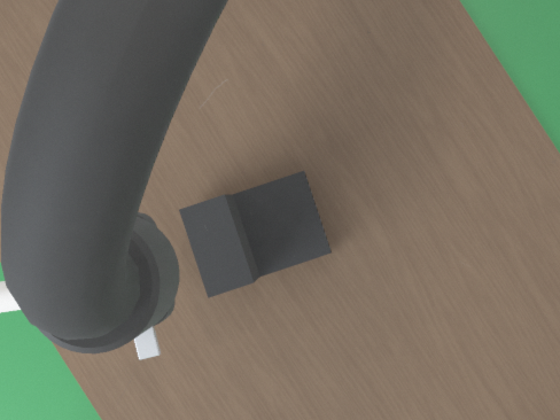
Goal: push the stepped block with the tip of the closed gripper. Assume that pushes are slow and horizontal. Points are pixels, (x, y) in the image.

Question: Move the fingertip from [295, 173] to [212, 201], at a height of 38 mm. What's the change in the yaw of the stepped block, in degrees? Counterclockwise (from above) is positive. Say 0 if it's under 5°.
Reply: 26
